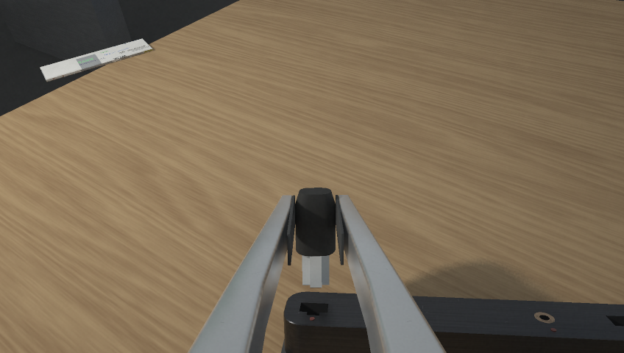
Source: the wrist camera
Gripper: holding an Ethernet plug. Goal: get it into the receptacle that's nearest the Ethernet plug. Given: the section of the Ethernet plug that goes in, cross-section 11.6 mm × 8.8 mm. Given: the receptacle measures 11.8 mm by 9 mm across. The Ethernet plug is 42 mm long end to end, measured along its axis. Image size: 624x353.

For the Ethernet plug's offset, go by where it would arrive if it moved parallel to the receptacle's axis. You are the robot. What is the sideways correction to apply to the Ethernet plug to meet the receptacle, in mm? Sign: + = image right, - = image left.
-0.9 mm
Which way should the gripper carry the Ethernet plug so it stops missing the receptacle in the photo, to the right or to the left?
It should carry it to the left.
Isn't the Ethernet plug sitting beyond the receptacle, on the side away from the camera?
Yes
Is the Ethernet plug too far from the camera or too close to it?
Too far from the camera, by 9.8 mm.
